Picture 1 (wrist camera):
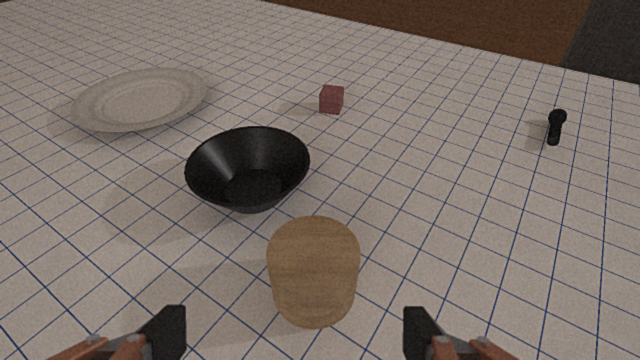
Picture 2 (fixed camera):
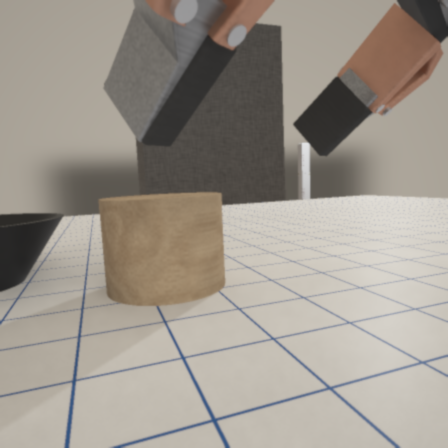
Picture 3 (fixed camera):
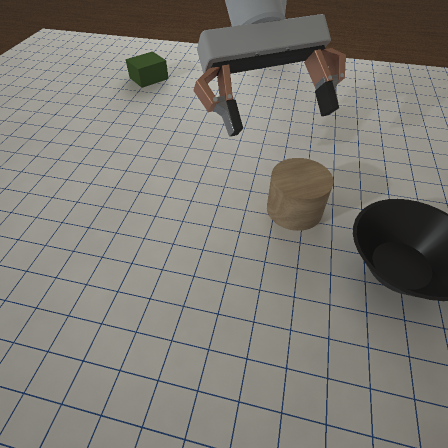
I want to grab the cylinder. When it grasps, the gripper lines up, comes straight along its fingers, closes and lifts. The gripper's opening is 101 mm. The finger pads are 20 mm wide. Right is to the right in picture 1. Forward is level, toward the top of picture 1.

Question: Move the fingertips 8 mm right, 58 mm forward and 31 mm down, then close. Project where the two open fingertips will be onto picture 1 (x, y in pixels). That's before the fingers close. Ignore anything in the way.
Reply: [237, 259] and [391, 260]

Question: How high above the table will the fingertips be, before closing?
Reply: 41 mm

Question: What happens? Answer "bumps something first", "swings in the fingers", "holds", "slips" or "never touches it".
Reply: holds

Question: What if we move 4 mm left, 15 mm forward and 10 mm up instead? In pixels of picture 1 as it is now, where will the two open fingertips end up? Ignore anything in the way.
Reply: [182, 287] and [392, 288]

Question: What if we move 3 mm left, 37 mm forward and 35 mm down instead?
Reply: [214, 291] and [377, 292]

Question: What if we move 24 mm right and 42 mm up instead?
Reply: [220, 282] and [484, 284]

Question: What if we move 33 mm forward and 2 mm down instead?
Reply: [205, 268] and [391, 269]
